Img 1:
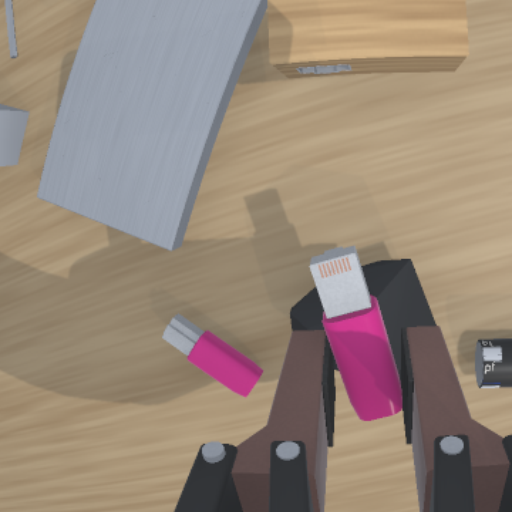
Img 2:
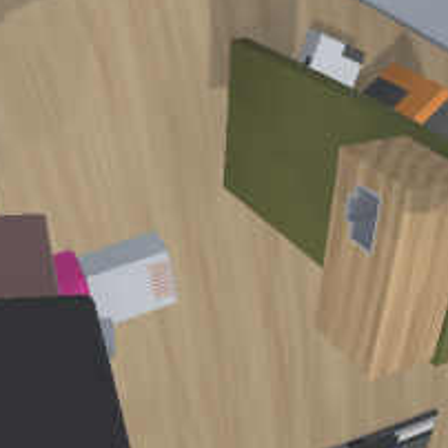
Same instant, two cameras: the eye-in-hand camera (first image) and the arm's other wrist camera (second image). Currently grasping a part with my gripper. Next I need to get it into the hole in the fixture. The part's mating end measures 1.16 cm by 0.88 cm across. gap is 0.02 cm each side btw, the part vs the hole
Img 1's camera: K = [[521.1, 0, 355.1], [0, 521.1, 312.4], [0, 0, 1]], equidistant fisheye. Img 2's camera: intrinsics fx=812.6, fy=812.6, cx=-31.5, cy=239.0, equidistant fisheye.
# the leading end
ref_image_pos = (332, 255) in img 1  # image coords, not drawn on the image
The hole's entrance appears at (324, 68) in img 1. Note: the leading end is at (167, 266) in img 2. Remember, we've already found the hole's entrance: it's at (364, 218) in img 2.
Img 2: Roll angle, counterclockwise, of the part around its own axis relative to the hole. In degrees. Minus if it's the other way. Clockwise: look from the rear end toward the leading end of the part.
-3
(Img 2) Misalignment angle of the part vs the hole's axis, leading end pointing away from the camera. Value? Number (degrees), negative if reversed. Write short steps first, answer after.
If it were straight, the part would be seen about 66° from end-on
It's seen about 80° from end-on
Its rear end leans 80 - 66 = 14° farther from the camera, so its leading end points closer to the camera
Final answer: -14
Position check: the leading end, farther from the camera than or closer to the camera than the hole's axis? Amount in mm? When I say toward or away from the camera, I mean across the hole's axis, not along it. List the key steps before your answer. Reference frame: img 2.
Img 2: leading end at (167, 266), hole at (364, 218)
Img 1: leading end at (332, 255), hole at (324, 68)
Let g be the gap along the axis, d the offset away from img 2's camera, and s the offset downward in img 2
s ≈ 0.6 mm
In img 2 it looks 35.6 mm out along the axis: 0.79 g + 0.62 d = 35.6
In img 1 it looks -0.2 mm across the axis (right is positive): 0.64 d + 0.77 s = -0.2
Solving: g = 45.9 mm, d = -1.0 mm
Final answer: closer, 1.0 mm
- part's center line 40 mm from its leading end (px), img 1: (374, 387)
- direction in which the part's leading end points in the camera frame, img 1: [-0.27, -0.88, -0.40]
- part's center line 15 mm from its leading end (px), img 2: (86, 293)
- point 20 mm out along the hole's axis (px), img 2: (285, 236)
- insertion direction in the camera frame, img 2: [0.97, -0.18, 0.18]
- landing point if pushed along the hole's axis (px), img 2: (368, 220)
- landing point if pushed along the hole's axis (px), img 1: (323, 68)
